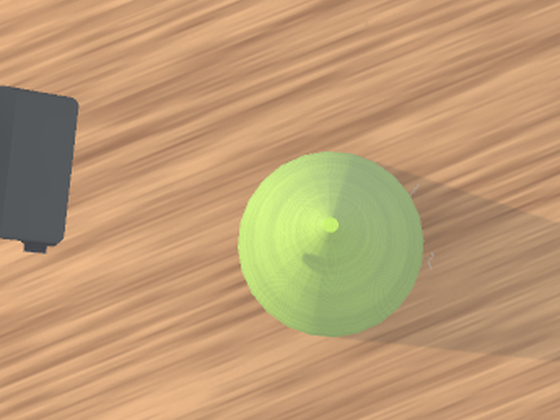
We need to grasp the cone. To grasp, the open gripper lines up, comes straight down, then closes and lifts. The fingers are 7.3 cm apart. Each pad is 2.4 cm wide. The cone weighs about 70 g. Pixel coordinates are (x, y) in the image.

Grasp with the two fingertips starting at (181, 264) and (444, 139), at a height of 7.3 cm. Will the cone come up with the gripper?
Yes.
